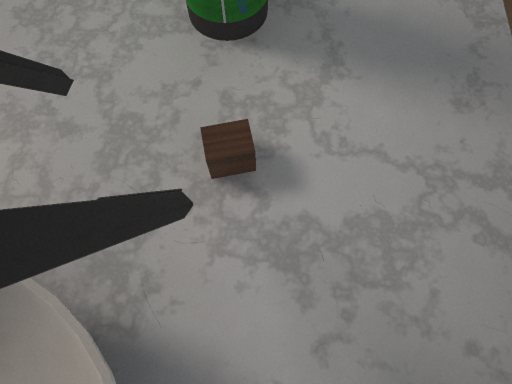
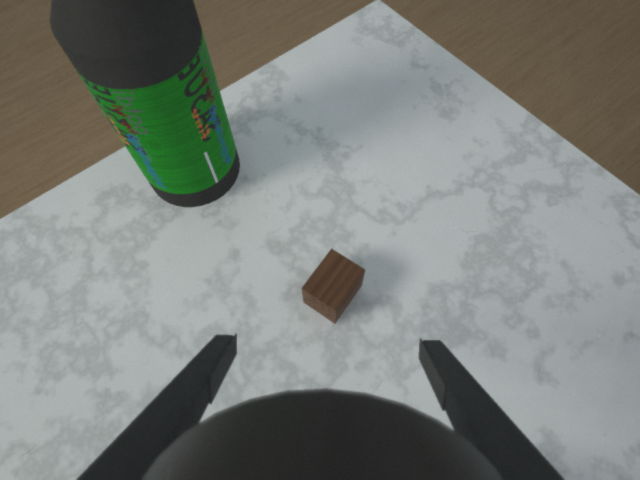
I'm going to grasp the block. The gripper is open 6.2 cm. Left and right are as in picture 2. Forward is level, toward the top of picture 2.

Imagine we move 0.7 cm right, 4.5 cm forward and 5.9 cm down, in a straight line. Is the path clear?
Yes

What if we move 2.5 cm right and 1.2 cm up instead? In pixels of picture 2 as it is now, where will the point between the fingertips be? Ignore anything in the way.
(407, 337)

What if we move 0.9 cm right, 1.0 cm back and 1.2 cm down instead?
(352, 381)
